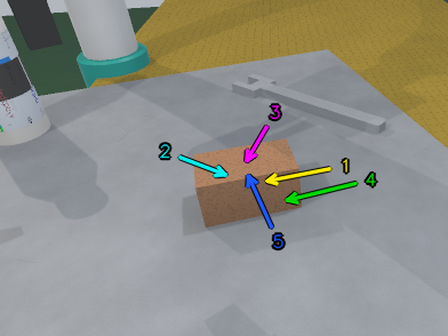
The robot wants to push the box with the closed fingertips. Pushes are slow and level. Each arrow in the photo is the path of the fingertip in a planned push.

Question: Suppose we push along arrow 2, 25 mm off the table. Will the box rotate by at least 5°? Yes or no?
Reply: Yes
